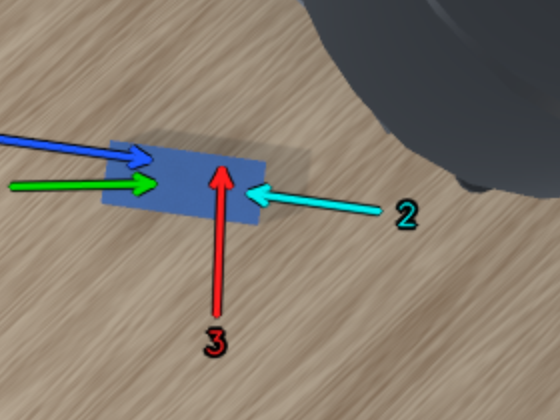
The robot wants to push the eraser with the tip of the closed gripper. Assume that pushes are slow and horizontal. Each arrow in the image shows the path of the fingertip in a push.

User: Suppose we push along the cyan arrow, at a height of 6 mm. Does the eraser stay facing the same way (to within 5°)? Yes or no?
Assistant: Yes
